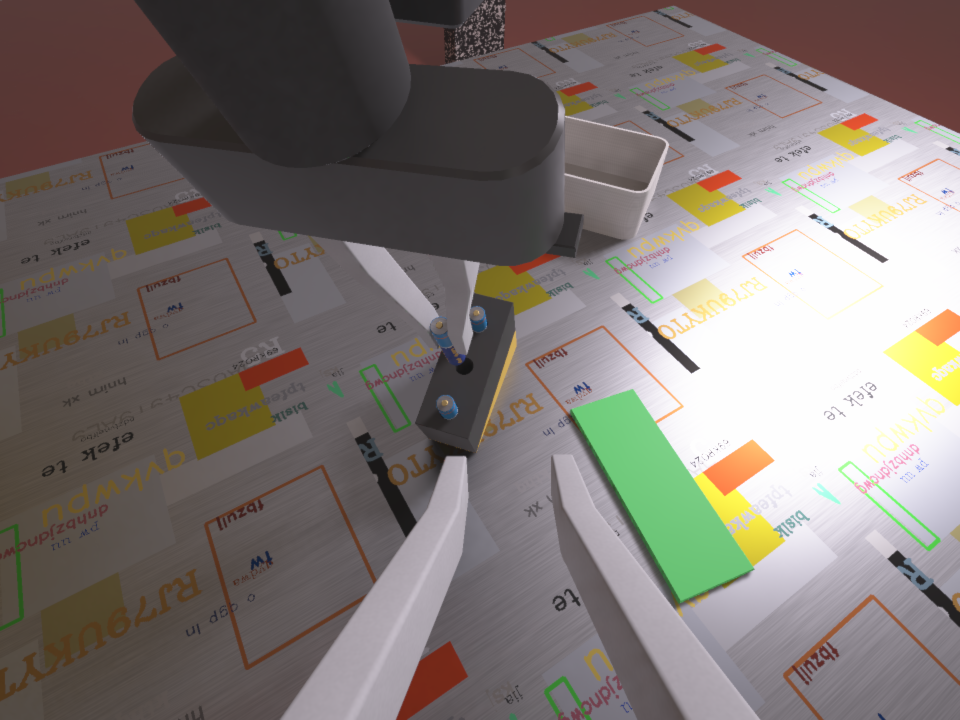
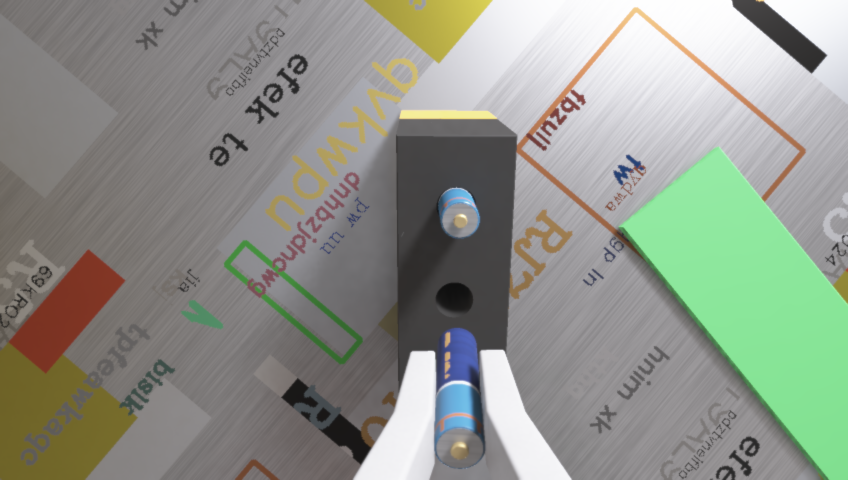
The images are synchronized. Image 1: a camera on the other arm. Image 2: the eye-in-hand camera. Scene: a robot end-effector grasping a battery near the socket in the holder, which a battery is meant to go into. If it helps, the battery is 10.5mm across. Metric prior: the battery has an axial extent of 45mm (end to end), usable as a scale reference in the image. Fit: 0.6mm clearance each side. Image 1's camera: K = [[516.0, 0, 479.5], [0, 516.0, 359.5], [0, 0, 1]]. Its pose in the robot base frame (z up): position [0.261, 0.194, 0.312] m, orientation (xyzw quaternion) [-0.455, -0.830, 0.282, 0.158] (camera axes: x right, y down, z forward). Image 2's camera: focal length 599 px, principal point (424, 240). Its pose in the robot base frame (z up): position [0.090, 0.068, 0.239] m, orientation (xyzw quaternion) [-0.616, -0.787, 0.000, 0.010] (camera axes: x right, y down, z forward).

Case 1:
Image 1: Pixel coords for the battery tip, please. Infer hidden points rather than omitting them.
(456, 357)
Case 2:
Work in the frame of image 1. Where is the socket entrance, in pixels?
(464, 366)
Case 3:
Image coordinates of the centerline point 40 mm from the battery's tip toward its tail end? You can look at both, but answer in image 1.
(441, 329)
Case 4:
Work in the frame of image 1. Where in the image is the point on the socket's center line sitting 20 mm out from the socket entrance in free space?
(460, 354)
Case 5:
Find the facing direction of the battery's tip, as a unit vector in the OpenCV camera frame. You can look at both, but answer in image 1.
[0.15, 0.35, 0.92]
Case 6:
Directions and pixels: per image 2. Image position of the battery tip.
(456, 344)
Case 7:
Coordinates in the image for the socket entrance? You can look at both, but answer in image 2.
(454, 299)
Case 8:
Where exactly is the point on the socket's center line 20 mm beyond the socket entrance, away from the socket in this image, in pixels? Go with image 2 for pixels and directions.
(458, 328)
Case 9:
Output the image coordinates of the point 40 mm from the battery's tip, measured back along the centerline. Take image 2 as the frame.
(459, 436)
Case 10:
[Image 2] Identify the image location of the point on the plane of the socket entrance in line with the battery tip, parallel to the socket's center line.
(451, 309)
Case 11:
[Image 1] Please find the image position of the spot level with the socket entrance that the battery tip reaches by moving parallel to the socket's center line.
(461, 370)
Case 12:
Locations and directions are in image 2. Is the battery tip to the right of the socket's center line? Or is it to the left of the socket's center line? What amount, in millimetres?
Left, 1.2 mm
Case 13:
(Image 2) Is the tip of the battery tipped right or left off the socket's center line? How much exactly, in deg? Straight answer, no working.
Right, 3.2 deg
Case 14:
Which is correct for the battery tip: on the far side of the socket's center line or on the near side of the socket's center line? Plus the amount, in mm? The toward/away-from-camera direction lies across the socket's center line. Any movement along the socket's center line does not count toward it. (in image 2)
Far side, 3.1 mm
